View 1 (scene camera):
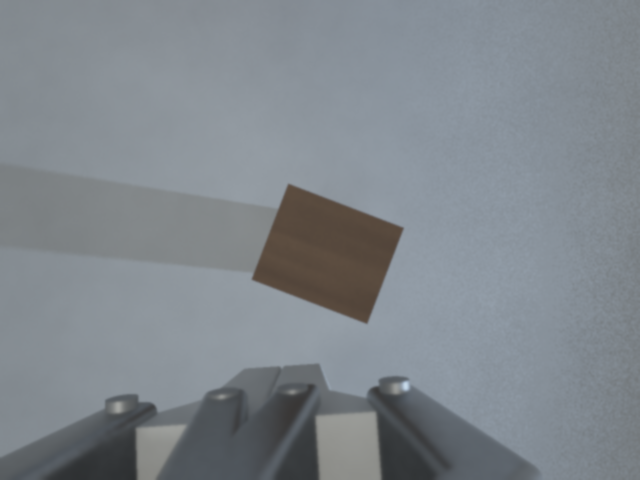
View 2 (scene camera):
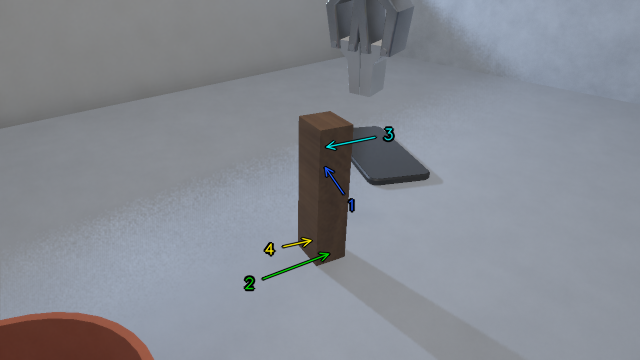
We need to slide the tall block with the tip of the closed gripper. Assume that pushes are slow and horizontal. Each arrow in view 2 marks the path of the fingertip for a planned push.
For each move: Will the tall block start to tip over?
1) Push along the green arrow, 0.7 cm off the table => No
